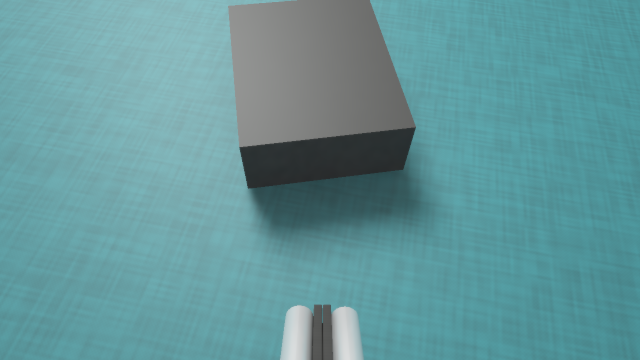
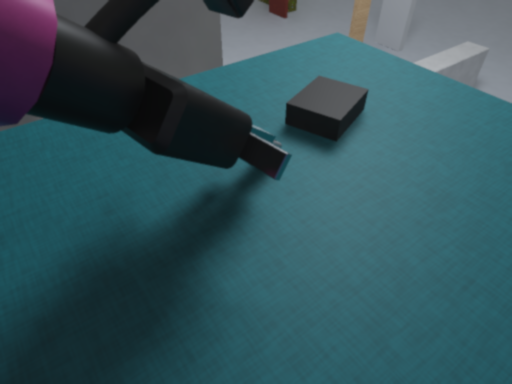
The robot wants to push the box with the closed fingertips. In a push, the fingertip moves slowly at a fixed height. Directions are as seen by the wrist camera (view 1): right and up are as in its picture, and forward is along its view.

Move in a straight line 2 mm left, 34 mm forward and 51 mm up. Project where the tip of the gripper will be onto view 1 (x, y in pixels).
[314, 139]

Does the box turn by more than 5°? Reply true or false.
false

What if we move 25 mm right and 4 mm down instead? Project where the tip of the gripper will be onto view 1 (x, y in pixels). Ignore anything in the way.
[419, 338]
